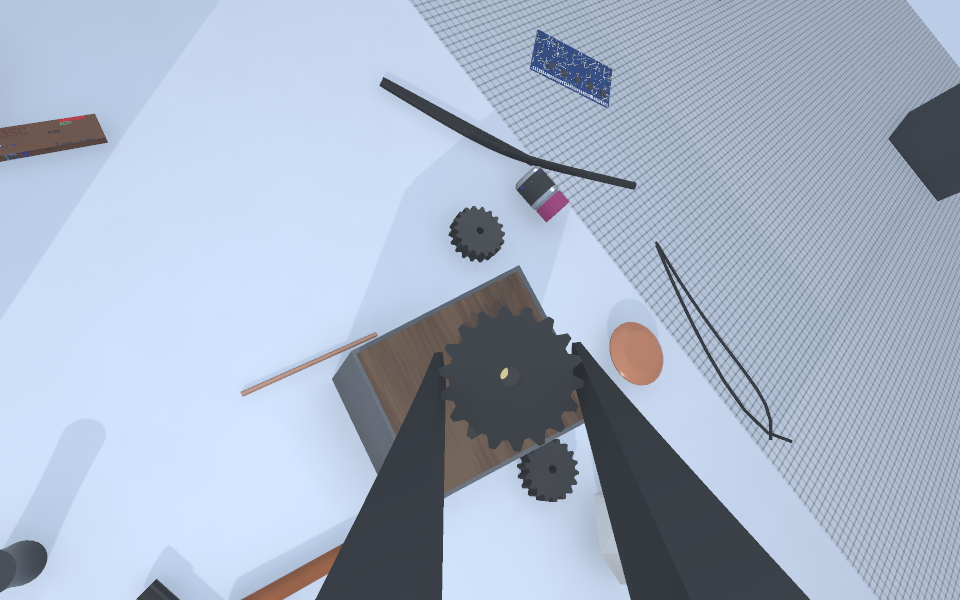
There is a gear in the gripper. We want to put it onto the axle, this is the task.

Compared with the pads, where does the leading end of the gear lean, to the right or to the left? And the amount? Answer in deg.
2 degrees right

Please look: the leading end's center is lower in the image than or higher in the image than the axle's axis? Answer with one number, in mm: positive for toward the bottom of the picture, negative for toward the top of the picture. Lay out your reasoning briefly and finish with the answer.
Leading end at (510, 375), axle at (501, 371)
Gap along the axis ≈ 43.9 mm
Pushed straight on, it lands at (504, 373)
Its miss has a component of 1.5 px toward the bottom of the picture
Scale that way ≈ 2.65 px/mm
Offset = 1.5 / 2.65 = 0.6 mm
Final answer: 0.6
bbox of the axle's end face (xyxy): [494, 364, 508, 379]
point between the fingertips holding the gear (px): (507, 360)
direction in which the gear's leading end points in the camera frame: [0.04, 0.11, 0.99]
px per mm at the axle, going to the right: 2.6
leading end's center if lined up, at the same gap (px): (505, 373)
